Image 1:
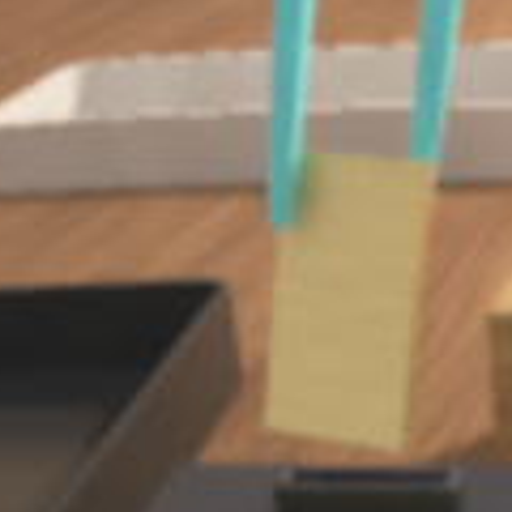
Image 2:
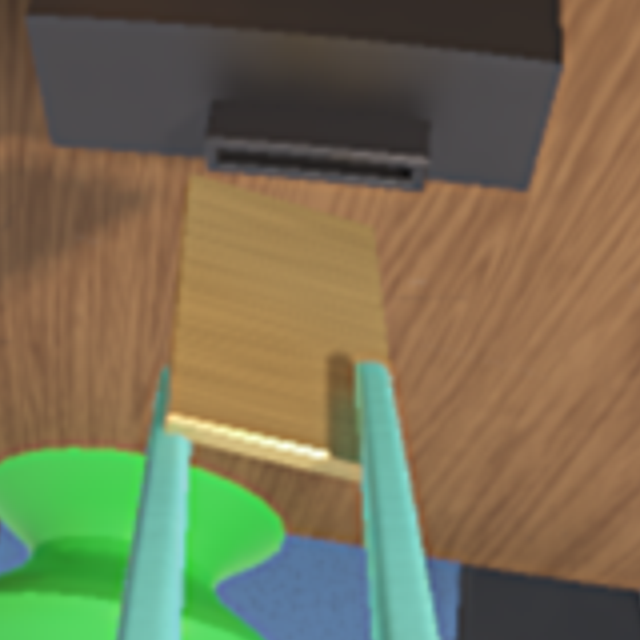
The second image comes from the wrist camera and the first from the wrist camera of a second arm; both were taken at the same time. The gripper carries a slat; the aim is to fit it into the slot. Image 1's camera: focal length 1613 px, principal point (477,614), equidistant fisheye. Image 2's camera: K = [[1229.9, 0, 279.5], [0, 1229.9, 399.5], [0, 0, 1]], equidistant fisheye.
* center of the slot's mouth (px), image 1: (365,475)
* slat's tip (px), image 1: (335,439)
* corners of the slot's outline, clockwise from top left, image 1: (290,470), (446,472), (443,481), (285,479)
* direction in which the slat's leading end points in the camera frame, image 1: [-0.09, 0.96, 0.28]
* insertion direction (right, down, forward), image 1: [0.07, 0.84, 0.54]
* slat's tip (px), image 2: (280,207)
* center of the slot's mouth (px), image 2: (315,166)
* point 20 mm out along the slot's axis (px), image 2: (302,276)
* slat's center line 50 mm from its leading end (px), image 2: (284,454)
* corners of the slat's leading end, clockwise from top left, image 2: (190,173), (373,226), (366,241), (184,189)
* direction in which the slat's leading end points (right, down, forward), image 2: [-0.01, -0.69, 0.73]
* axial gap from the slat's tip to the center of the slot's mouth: 8 mm
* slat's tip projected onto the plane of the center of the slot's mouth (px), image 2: (285,167)
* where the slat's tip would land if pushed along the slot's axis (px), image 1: (340,477)
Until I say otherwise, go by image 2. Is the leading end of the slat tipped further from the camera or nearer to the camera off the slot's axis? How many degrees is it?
further, 19°
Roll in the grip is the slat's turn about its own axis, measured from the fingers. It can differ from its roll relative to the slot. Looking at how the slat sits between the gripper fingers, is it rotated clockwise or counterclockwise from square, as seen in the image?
Clockwise
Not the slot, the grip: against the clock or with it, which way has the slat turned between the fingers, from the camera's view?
with
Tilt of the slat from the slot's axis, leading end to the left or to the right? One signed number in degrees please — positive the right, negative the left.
-5
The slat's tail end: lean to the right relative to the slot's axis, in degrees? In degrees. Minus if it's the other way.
5
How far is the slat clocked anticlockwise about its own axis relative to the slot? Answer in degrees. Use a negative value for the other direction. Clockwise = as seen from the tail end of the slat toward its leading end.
-18
